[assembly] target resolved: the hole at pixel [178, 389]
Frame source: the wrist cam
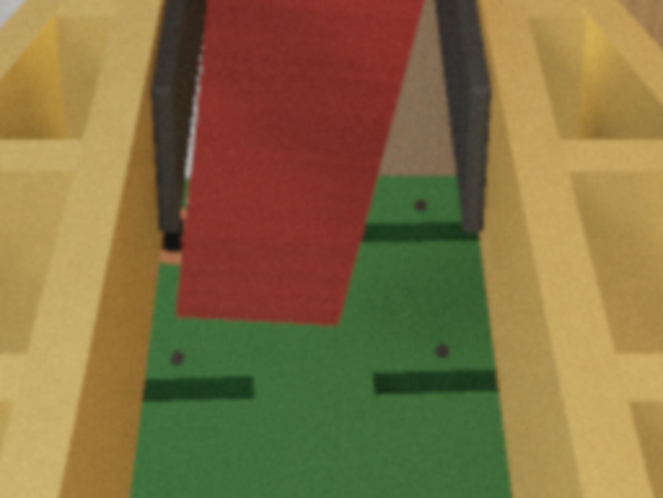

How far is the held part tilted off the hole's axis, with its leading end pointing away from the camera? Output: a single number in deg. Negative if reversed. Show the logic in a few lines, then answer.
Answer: Leading end at (257, 314)
50 mm back along its center line: (301, 75)
If it were straight, that would be at (306, 75)
The difference has a component of 0.6 px towards the camera
At about 8.26 px/mm, that's 0.6 / 8.26 = 0.1 mm
Its back end leans asin(0.1 / 50) = 0° that way
Answer: 0
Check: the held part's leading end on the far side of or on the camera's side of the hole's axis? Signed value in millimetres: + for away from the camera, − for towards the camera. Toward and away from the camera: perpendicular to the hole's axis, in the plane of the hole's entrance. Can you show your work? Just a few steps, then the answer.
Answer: Leading end at (257, 314), hole at (178, 389)
Gap along the axis ≈ 30.2 mm
Pushed straight in, it lands at (235, 419)
Its miss has a component of 19.7 px towards the camera
Scale that way ≈ 7.09 px/mm
Offset = 19.7 / 7.09 = 2.8 mm
Answer: -2.8
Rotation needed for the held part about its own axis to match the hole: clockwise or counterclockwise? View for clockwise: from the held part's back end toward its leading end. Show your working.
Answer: Across its leading end, its midline runs from (176, 310) to (337, 318)
Matched to the hole, that would run from (175, 316) to (337, 312)
So it's rolled about 5° clockwise
Answer: counterclockwise
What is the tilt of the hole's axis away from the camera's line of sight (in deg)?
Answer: 25°
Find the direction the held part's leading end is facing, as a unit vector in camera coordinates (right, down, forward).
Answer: [-0.12, 0.69, 0.72]
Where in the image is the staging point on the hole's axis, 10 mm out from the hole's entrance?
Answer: (182, 356)
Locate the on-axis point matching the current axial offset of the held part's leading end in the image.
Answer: (193, 282)
